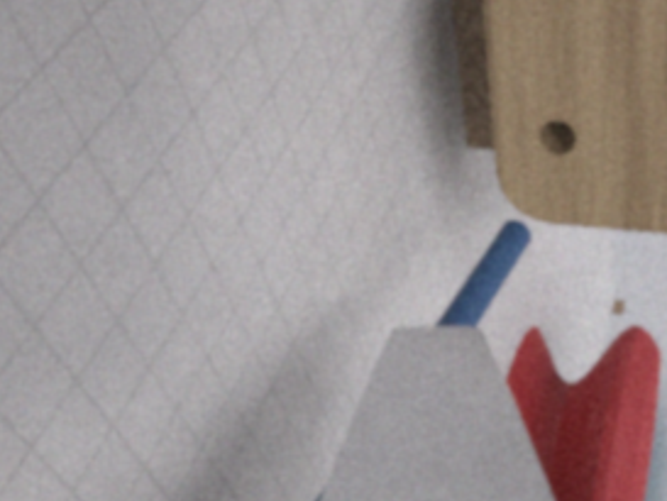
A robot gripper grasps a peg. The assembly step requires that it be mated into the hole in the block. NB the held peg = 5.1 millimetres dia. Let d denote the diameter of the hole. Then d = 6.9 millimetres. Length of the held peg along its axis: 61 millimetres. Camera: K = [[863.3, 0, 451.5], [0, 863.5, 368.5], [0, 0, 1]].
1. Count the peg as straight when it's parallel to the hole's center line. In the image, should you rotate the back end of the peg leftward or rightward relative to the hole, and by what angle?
Rightward, 7°
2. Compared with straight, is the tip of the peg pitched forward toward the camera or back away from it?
The tip is pitched forward toward the camera.
